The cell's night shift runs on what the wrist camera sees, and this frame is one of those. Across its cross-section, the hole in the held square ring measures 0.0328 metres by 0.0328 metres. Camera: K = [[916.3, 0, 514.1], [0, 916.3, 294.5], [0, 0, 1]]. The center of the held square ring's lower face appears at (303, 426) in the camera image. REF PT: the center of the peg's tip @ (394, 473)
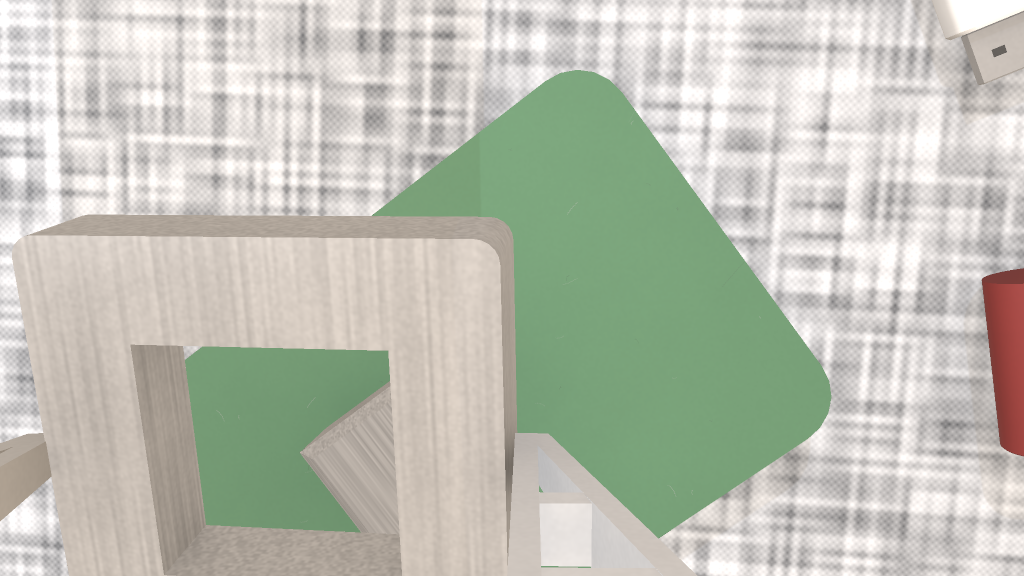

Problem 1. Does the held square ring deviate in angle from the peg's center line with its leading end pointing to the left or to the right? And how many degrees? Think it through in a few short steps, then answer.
Leading end at (303, 426)
10 mm back along its center line: (277, 459)
If it were straight, that would be at (279, 447)
The difference has a component of 2.5 px to the left
At about 7.51 px/mm, that's 2.5 / 7.51 = 0.3 mm
Its tail end leans asin(0.3 / 10) = 2° that way, so its leading end points to the right
Final answer: Right, 2 degrees

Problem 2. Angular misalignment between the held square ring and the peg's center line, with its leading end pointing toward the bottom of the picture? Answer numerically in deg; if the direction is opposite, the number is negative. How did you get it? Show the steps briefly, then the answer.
Leading end at (303, 426)
10 mm back along its center line: (277, 459)
If it were straight, that would be at (279, 447)
The difference has a component of 11.9 px toward the bottom of the picture
At about 7.47 px/mm, that's 11.9 / 7.47 = 1.6 mm
Its tail end leans asin(1.6 / 10) = 9° that way, so its leading end points toward the top of the picture
Final answer: -9

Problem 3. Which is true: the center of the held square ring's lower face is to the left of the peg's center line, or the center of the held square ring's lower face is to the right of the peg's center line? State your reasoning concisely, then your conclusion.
Leading end at (303, 426), peg at (394, 473)
Gap along the axis ≈ 16.8 mm
Pushed straight on, it lands at (337, 398)
Its miss has a component of 55.3 px to the left
Scale that way ≈ 6.18 px/mm
Offset = 55.3 / 6.18 = 8.9 mm
Final answer: Left

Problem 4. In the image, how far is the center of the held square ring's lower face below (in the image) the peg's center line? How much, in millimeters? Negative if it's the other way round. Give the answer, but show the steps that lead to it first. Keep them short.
Leading end at (303, 426), peg at (394, 473)
Gap along the axis ≈ 16.8 mm
Pushed straight on, it lands at (337, 398)
Its miss has a component of 73.6 px toward the top of the picture
Scale that way ≈ 6.12 px/mm
Offset = 73.6 / 6.12 = 12.0 mm
Final answer: -12.0

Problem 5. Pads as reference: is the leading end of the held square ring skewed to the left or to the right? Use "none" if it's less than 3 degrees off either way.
Right
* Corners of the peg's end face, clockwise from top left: (312, 459), (404, 392), (476, 486), (384, 551)
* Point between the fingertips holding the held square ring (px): (287, 449)
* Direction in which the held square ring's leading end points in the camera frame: [0.12, -0.28, 0.95]
